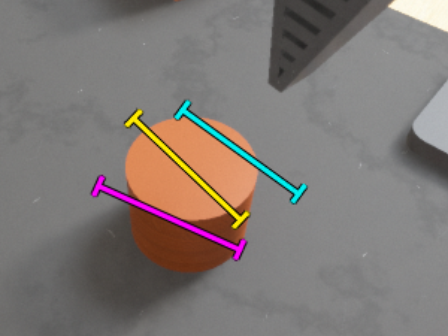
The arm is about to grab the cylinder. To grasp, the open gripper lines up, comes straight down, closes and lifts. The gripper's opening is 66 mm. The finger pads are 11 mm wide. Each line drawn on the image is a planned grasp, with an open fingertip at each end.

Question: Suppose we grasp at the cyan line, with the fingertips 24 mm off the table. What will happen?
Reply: A finger catches its edge, and pushes it aside.
